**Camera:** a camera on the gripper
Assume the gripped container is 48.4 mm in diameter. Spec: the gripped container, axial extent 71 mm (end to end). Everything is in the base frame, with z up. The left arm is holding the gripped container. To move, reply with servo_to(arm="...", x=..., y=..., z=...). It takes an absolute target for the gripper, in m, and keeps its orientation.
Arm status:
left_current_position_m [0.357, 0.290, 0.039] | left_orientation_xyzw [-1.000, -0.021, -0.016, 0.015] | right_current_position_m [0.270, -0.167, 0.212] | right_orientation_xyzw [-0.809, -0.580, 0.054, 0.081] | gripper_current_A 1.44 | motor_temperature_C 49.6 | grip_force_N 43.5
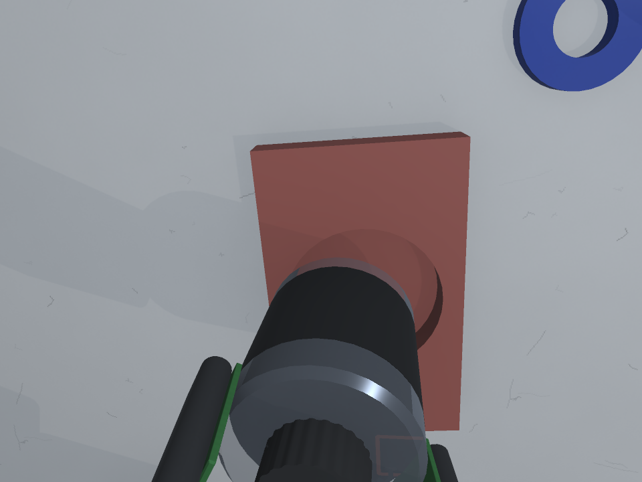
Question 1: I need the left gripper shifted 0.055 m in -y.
servo_to(arm="left", x=0.357, y=0.235, z=0.039)
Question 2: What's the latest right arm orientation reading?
[-0.809, -0.580, 0.054, 0.081]
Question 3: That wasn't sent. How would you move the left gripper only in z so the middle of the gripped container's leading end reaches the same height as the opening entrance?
servo_to(arm="left", x=0.357, y=0.290, z=0.033)
